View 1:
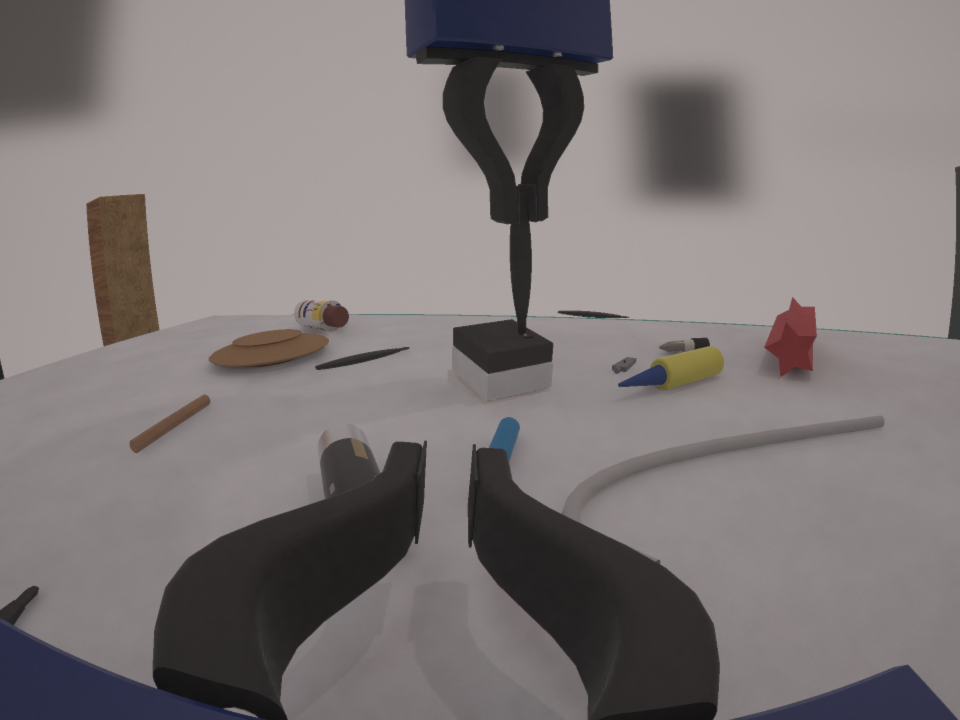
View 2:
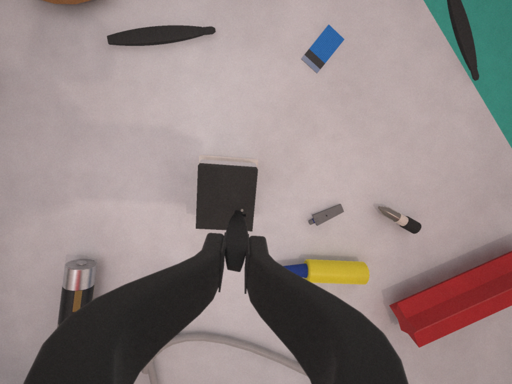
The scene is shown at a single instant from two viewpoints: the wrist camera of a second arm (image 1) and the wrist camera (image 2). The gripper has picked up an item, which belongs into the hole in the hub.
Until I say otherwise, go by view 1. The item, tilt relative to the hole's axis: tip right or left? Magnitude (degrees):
3° right
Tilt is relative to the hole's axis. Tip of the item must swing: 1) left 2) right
1
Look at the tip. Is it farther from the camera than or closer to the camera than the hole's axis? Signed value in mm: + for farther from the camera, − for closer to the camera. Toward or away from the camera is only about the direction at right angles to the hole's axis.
1.5
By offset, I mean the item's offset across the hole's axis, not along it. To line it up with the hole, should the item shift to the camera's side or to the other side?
the camera's side
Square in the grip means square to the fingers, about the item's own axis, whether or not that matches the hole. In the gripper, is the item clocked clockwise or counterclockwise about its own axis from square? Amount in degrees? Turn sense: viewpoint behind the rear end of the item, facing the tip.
Hard to tell from this view: somewhere between 23° clockwise and 10° counterclockwise. A closer look or another angle would help.
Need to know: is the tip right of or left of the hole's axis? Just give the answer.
left
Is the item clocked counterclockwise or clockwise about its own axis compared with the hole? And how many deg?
Can't tell exactly from this view: somewhere between 12° clockwise and 20° counterclockwise. I'd look again from closer, or from another side.
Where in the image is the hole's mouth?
(528, 337)
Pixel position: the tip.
(521, 334)
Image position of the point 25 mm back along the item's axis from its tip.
(521, 292)
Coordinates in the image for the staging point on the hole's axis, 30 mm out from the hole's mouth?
(531, 286)
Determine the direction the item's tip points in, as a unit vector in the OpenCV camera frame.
[0.04, 0.92, 0.39]
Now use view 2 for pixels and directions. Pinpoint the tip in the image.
(238, 211)
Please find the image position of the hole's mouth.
(241, 215)
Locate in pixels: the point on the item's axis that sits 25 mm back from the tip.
(237, 223)
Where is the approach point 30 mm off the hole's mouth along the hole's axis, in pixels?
(243, 232)
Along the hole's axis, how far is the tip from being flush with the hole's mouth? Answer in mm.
1.0 mm
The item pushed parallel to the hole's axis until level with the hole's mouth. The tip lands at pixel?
(238, 210)
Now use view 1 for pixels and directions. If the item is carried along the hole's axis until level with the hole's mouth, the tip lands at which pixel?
(521, 336)
